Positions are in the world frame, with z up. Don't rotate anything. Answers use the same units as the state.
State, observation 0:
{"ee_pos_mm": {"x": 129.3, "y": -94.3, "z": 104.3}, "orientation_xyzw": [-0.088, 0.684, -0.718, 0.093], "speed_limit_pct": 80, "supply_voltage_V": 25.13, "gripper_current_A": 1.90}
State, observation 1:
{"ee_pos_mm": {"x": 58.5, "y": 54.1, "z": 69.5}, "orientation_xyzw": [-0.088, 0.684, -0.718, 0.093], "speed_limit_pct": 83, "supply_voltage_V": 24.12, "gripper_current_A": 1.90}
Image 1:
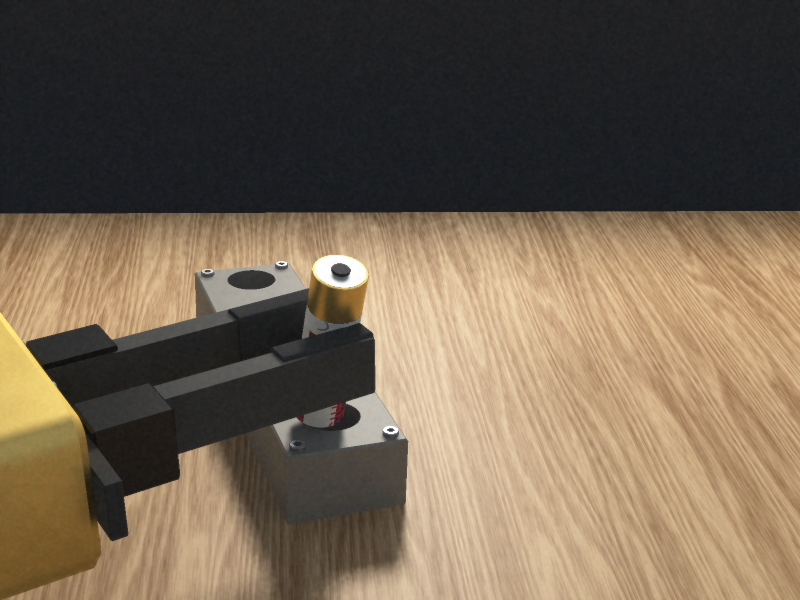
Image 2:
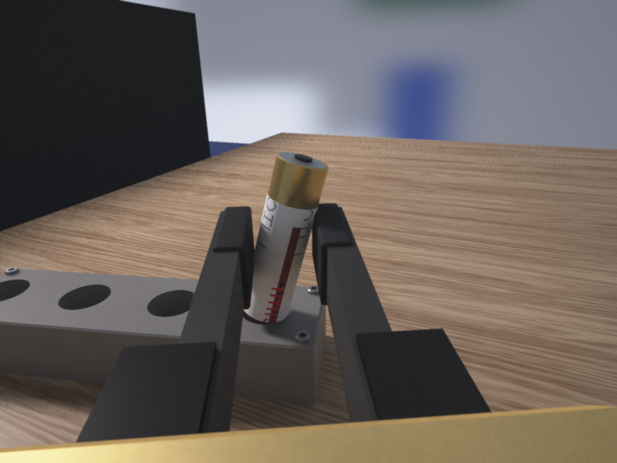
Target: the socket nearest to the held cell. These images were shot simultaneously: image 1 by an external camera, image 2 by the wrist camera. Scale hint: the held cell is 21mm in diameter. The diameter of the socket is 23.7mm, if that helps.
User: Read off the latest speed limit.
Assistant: 83%
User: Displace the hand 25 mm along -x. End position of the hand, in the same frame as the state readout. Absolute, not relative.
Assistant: {"x": 33.5, "y": 54.1, "z": 69.5}
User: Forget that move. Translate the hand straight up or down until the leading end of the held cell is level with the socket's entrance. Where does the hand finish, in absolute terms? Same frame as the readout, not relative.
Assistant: {"x": 58.5, "y": 54.1, "z": 65.1}
